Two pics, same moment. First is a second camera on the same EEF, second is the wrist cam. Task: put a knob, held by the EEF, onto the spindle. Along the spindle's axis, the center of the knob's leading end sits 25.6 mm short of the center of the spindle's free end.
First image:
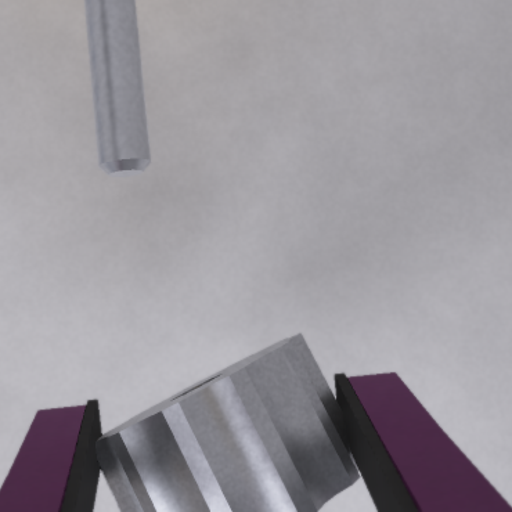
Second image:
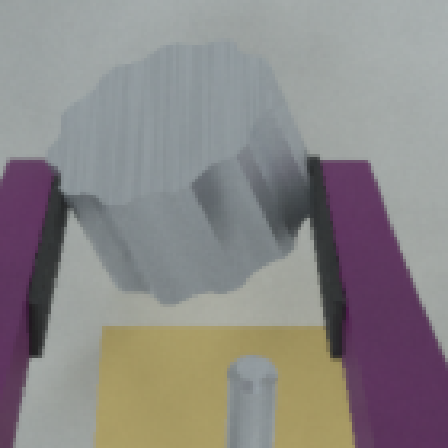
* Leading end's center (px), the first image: [196, 387]
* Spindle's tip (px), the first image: [125, 173]
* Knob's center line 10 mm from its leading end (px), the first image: [236, 469]
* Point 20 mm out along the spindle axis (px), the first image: [141, 342]
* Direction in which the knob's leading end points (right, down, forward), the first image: [-0.45, -0.87, 0.19]
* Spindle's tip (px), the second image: [252, 368]
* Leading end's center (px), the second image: [208, 217]
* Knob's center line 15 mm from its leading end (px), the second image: [160, 122]
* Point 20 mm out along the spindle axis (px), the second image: [257, 252]
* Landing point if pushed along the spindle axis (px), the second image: [207, 367]
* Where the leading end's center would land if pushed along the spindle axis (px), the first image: [173, 168]
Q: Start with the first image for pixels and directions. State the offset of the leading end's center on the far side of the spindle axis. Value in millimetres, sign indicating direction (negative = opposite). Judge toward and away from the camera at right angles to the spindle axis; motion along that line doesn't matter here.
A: 0
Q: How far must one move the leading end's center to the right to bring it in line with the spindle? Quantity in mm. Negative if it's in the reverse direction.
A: -6
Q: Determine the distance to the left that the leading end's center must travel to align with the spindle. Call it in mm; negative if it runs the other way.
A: 6
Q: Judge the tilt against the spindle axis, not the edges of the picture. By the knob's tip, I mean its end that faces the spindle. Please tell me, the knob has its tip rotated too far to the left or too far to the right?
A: Too far to the left.
